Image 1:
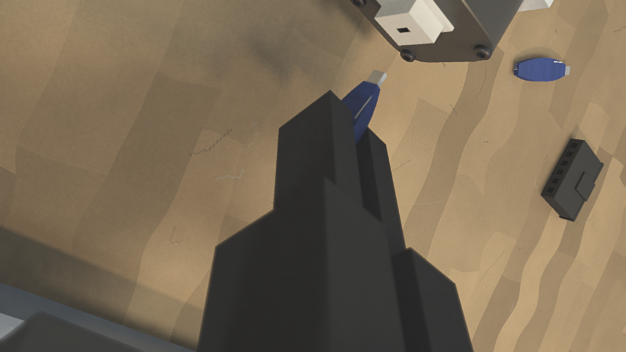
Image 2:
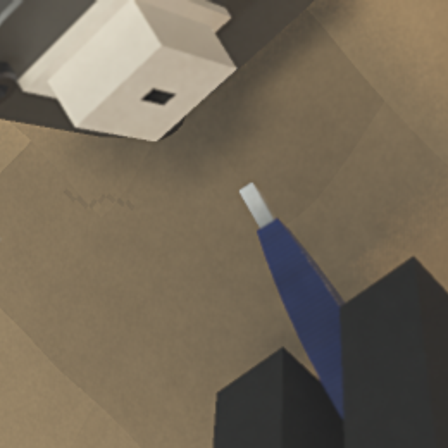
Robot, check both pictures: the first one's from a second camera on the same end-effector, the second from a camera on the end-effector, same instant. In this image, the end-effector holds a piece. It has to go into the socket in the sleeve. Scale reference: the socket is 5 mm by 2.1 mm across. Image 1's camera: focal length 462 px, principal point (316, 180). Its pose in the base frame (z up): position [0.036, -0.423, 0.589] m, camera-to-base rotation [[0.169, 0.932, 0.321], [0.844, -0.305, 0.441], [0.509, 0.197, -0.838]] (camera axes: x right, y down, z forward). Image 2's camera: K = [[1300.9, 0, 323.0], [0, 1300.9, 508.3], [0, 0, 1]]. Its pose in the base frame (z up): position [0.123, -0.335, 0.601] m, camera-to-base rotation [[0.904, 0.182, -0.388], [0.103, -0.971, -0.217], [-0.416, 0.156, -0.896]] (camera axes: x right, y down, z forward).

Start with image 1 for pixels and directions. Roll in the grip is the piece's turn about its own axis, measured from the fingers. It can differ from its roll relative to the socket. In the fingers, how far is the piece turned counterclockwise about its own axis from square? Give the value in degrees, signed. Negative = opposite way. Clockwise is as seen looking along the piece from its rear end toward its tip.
-16

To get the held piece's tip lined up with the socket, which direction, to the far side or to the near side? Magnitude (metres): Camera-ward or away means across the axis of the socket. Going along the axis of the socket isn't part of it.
near side, 0.0032 m

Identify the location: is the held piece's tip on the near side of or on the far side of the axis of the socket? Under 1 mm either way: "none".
far side

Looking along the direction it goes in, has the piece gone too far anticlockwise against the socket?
No

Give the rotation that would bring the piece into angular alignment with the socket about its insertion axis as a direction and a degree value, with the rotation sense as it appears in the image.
anticlockwise 16 deg

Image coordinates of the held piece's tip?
(380, 72)

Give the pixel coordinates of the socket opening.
(403, 30)

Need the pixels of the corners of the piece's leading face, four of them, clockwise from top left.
(373, 69), (385, 72), (387, 75), (375, 72)

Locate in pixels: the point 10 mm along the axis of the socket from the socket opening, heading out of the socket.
(386, 56)

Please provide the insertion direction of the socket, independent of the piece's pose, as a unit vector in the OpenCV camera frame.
[0.52, -0.84, 0.12]

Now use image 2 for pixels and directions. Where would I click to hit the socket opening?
(158, 97)

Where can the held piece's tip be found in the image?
(250, 190)

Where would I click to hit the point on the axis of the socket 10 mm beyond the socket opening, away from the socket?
(205, 172)

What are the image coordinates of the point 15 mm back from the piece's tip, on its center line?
(318, 309)

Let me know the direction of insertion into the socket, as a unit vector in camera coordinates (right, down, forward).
[-0.52, -0.85, 0.09]

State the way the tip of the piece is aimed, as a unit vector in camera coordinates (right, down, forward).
[-0.49, -0.87, 0.07]

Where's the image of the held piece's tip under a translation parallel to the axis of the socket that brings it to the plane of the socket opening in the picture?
(185, 85)

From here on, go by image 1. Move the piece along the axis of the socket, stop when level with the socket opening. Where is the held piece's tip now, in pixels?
(403, 36)

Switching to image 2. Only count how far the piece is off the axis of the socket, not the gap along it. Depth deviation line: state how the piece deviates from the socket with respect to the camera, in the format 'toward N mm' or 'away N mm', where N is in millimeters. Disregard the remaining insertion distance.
away 1.2 mm

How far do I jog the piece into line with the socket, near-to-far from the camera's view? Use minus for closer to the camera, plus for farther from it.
-1.2 mm

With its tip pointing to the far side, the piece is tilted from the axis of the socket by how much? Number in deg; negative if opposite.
-1
